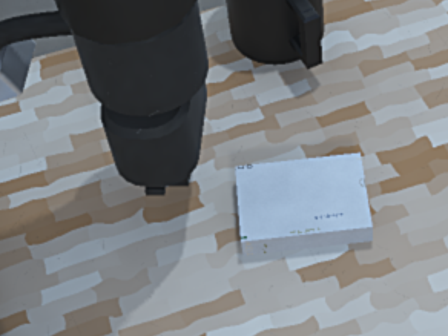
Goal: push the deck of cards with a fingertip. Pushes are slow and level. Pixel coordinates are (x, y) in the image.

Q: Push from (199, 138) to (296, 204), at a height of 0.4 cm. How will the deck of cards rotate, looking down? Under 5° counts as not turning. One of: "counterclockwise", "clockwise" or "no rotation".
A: counterclockwise
